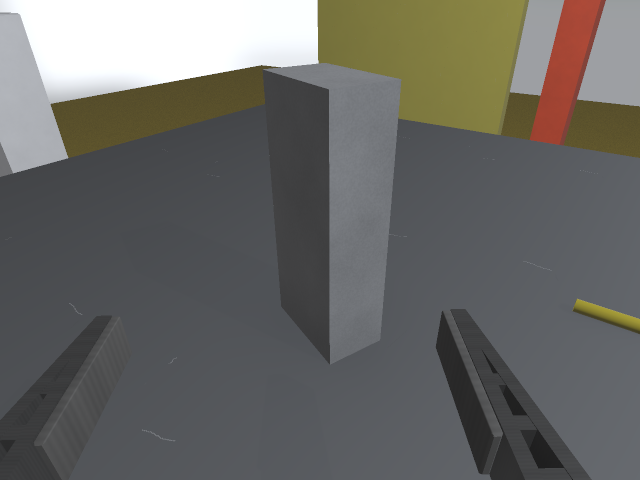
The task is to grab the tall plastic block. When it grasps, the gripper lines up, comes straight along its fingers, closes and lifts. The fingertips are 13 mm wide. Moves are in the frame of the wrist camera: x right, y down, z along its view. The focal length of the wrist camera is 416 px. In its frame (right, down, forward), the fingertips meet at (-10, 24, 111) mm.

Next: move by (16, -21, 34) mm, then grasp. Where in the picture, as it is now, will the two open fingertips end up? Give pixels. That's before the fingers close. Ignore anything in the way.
(218, 252) and (456, 247)

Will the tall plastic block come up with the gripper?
No
